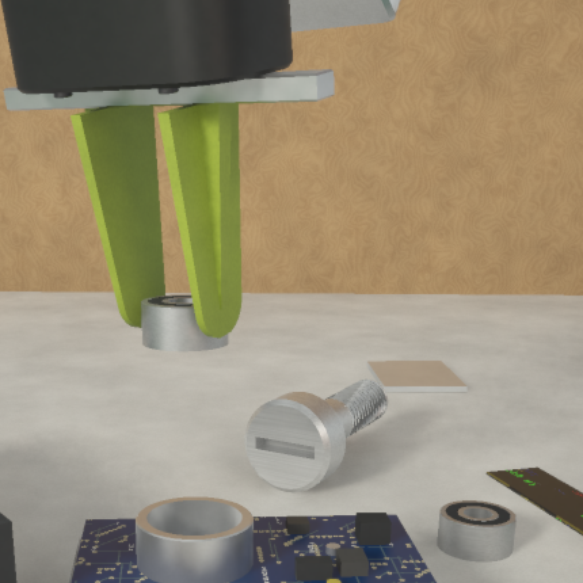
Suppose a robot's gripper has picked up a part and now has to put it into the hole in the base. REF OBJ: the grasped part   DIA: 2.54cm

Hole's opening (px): [194, 517]
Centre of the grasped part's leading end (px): [185, 343]
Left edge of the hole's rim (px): [146, 517]
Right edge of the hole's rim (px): [242, 516]
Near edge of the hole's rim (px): [194, 535]
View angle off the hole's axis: 68°
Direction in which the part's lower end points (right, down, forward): [0.00, 0.94, 0.33]

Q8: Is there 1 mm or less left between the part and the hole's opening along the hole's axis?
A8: No
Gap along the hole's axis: 40.2 mm
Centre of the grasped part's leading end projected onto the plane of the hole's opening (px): [187, 471]

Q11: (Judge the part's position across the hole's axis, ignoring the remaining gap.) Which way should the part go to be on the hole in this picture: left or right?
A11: right

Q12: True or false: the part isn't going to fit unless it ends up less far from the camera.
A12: True

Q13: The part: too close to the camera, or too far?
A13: Too far

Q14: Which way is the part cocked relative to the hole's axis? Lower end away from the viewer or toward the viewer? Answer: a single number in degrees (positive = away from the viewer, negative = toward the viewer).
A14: -1

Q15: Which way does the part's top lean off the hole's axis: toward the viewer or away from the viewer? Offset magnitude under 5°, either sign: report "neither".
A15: neither

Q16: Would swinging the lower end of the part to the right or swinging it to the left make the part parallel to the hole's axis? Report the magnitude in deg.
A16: 0°
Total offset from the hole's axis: 37.6 mm
